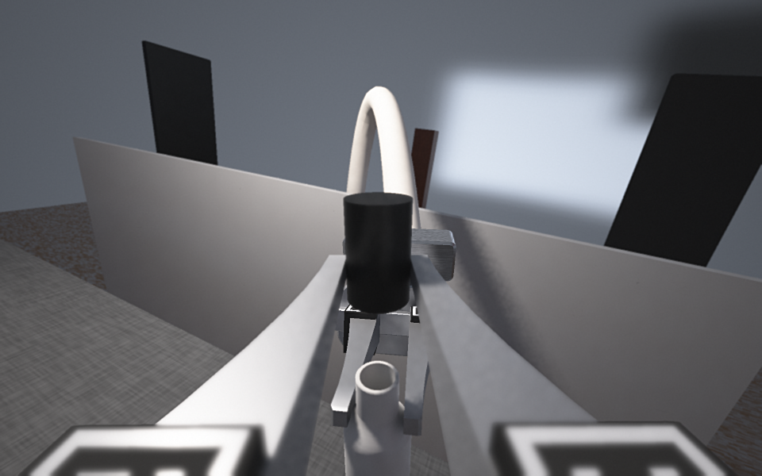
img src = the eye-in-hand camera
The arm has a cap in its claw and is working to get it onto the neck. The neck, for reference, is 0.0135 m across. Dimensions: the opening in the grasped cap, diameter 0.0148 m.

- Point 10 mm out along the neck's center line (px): (377, 348)
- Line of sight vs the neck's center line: 47°
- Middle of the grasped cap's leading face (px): (378, 297)
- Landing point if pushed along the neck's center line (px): (378, 352)

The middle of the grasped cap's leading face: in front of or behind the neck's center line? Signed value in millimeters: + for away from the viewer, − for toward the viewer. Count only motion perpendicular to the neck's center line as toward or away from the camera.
10.5

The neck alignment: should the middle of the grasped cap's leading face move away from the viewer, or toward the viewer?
Toward
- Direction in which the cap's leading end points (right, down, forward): [0.00, 0.95, 0.32]
